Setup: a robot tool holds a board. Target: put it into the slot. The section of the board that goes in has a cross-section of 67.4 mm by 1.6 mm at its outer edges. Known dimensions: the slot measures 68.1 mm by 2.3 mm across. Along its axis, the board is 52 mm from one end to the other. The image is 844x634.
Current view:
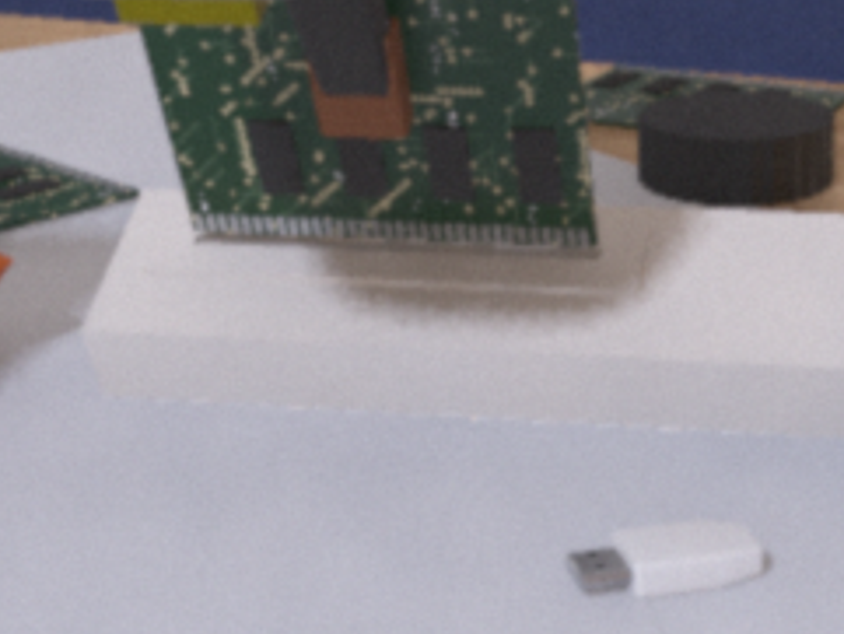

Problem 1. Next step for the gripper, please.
It's lined up and straight, so push it straight in.
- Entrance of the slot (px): (394, 245)
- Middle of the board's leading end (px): (393, 236)
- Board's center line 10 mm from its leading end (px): (384, 190)
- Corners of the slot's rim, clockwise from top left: (201, 232), (598, 249), (596, 258), (197, 242)
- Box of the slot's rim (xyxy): [197, 232, 598, 258]
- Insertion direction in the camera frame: [0.10, 0.72, 0.68]
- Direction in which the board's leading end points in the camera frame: [0.10, 0.72, 0.68]
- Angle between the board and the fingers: 0°
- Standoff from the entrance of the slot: 2 mm
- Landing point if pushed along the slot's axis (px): (394, 245)
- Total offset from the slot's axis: 0 mm
